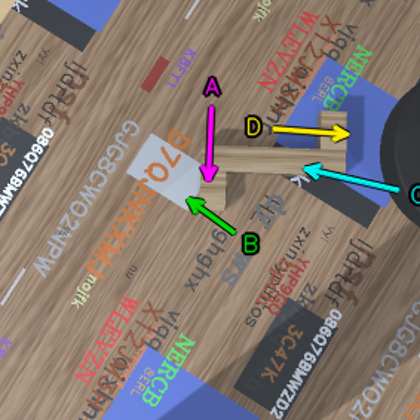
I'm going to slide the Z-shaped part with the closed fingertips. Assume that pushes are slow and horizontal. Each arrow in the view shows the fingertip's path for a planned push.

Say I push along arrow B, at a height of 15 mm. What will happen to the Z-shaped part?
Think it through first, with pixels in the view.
The push goes from [233, 232] to [189, 200].
In the view, it goes mostly left.
The center of mass is at [272, 161].
The push's line passes below the center of mass.
Pushing left, below the center of mass, turns it clockwise.
Answer: It slides, and turns clockwise by about 10° (seen from above).
